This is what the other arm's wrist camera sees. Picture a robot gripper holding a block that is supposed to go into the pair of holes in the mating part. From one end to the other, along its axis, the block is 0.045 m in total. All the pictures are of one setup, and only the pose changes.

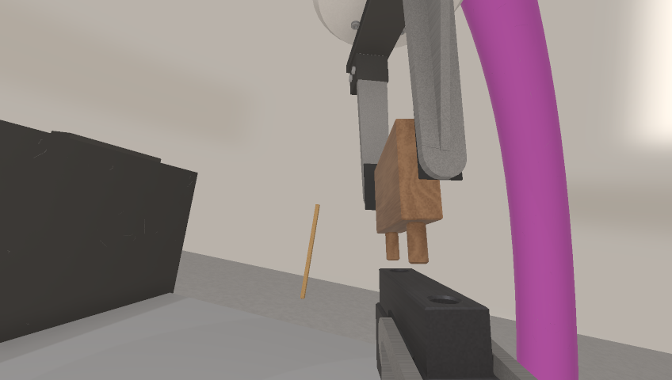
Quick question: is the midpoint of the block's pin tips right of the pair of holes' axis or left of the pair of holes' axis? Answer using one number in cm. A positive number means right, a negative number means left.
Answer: -0.42
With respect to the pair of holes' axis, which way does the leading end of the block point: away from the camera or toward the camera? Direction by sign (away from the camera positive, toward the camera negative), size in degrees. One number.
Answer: -5
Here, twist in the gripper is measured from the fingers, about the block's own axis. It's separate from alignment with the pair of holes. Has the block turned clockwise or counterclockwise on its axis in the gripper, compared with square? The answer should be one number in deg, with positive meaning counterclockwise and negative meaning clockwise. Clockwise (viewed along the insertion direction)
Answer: -10
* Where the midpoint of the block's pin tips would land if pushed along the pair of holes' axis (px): (403, 271)
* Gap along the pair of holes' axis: 0.37 cm

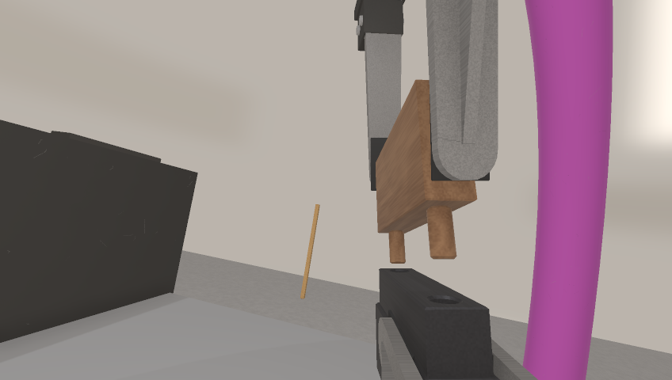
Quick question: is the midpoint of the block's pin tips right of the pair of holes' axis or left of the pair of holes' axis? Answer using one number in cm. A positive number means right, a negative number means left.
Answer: -0.01
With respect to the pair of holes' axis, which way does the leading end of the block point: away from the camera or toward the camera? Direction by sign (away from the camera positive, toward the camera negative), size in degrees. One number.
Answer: -8
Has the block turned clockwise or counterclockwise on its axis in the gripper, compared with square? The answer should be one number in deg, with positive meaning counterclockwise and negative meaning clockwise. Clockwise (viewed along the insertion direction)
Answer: -3
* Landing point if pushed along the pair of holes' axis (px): (416, 281)
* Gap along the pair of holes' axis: 0.61 cm

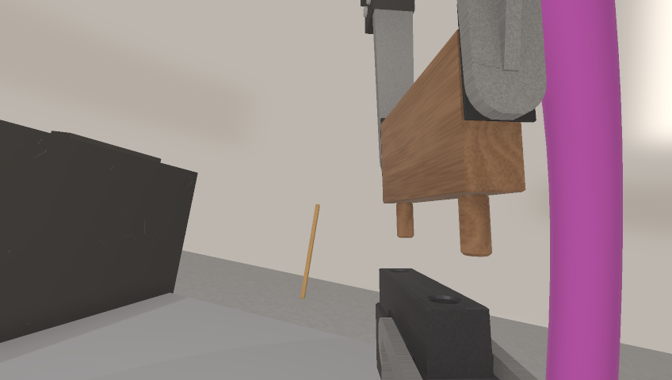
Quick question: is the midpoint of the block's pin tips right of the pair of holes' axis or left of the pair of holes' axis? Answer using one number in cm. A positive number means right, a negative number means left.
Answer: 0.48
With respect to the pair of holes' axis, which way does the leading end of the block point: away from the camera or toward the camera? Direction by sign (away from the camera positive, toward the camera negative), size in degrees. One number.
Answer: 3
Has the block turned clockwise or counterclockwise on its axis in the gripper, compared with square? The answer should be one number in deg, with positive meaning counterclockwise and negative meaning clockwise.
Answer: 0
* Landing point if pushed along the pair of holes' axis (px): (433, 287)
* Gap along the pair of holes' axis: 1.22 cm

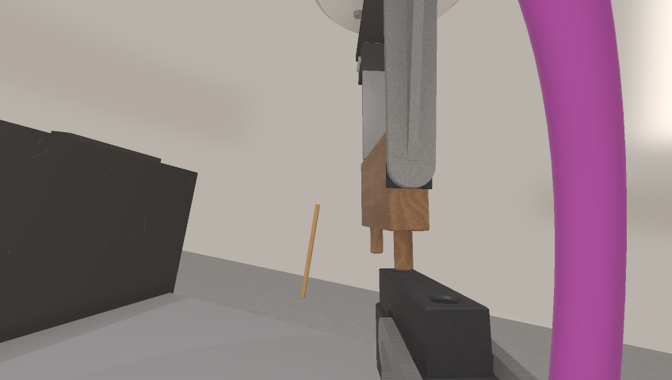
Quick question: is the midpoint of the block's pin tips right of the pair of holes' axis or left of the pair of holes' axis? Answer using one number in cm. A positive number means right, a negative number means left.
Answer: -0.97
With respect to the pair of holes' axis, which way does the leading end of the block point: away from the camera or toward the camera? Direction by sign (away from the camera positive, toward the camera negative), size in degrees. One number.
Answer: 2
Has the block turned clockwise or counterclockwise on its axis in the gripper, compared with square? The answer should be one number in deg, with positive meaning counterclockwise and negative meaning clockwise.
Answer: 2
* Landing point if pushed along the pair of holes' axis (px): (387, 269)
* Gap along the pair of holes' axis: 0.39 cm

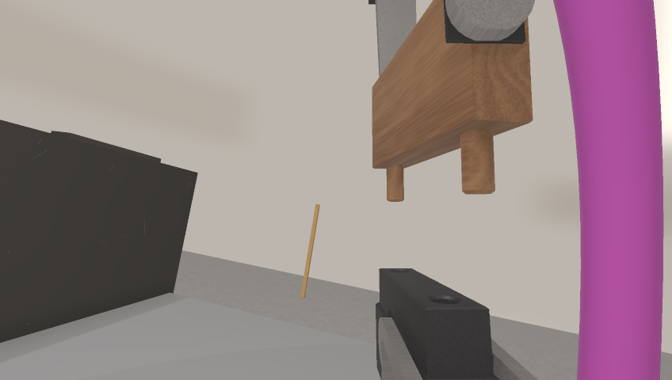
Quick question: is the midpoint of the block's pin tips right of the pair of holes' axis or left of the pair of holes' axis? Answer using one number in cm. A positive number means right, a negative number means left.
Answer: 0.36
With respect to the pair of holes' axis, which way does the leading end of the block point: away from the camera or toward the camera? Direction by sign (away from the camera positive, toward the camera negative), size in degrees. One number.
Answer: 3
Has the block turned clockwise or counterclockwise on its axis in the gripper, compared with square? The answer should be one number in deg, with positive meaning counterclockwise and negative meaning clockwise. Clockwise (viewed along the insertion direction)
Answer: 9
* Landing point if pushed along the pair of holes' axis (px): (429, 290)
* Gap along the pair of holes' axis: 2.51 cm

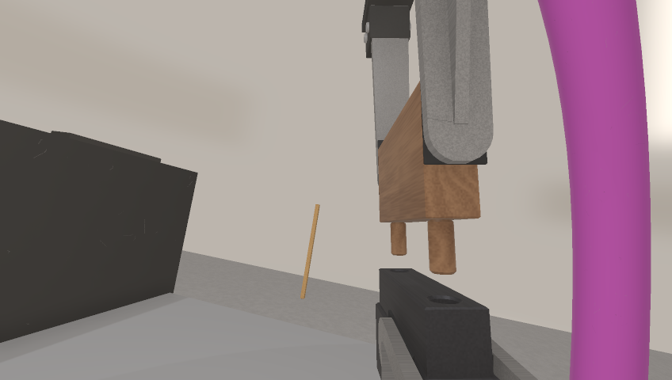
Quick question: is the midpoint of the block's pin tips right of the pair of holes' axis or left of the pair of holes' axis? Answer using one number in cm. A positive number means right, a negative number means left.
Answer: 0.00
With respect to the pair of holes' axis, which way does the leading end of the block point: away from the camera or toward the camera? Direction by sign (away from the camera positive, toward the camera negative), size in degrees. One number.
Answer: 0
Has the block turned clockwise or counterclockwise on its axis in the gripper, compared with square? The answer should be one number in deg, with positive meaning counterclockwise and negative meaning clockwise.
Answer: 0
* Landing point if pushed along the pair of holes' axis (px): (416, 281)
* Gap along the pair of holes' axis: 0.61 cm

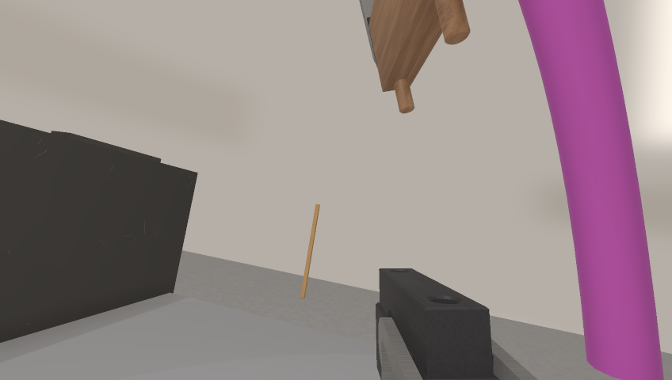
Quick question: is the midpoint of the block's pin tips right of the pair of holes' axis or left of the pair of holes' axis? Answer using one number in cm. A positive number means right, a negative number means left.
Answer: 0.57
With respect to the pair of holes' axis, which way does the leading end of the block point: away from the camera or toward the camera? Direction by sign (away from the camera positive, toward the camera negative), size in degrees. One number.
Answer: 3
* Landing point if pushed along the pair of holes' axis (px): (435, 284)
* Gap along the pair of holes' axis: 6.40 cm

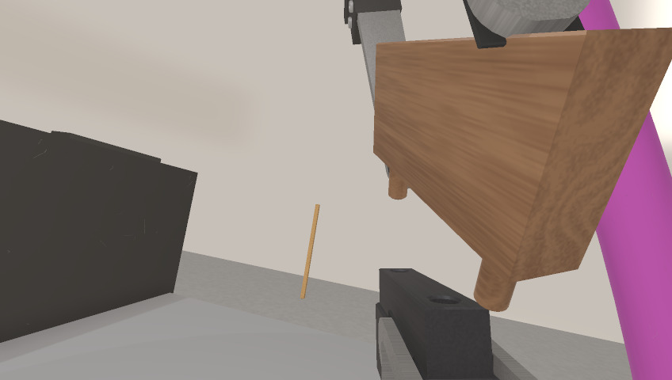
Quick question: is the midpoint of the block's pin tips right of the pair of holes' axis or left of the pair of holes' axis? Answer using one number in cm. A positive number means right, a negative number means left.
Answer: 0.47
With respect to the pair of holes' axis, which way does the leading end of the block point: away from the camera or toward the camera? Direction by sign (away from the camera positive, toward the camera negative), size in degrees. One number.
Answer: 33
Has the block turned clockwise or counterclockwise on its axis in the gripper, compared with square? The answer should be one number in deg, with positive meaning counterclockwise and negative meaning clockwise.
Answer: 10
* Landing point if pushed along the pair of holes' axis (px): (434, 294)
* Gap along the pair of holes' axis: 1.51 cm
